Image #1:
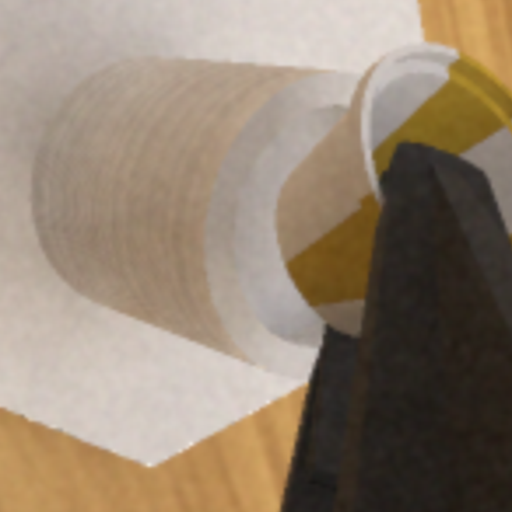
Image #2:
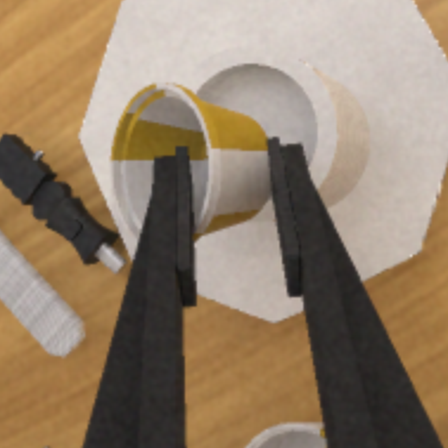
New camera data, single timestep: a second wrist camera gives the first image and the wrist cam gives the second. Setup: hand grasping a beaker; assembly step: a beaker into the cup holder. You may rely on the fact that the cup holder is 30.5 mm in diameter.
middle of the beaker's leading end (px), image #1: [353, 247]
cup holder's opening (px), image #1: [333, 227]
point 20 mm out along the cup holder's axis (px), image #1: [451, 255]
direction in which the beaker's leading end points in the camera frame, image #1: [-0.69, 0.32, 0.65]
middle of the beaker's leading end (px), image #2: [235, 168]
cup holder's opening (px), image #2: [248, 133]
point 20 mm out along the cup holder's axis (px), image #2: [216, 127]
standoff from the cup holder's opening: 1.2 cm
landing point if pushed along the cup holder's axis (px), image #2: [253, 169]
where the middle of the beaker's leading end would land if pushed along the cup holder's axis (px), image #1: [284, 230]

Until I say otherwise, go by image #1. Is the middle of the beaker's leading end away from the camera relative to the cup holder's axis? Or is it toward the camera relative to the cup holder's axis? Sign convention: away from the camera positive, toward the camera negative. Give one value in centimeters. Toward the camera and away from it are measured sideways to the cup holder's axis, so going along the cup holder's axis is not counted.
-0.8

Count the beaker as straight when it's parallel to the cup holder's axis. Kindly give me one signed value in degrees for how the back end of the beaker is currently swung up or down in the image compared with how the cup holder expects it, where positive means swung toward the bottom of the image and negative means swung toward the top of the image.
-30°

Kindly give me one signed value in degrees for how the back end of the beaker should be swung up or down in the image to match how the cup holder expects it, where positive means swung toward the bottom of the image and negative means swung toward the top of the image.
+30°

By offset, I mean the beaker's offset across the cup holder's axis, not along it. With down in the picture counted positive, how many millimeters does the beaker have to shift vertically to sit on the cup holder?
-2 mm

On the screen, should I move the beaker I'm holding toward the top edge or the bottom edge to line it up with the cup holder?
top
